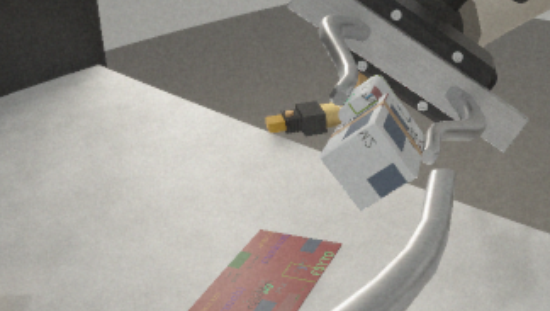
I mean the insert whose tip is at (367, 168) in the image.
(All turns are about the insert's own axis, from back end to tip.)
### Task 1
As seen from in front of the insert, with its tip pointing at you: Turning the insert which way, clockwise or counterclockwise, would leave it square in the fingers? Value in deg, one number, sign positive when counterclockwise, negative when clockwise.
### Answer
21
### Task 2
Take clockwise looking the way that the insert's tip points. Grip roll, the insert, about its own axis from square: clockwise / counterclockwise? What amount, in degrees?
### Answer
counterclockwise, 21°
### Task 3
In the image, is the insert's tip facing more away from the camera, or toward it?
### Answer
toward
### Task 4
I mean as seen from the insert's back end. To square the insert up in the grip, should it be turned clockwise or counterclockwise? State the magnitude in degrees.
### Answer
clockwise, 21°
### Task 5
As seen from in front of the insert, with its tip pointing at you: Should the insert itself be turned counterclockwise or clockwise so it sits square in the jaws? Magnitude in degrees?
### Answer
counterclockwise, 21°
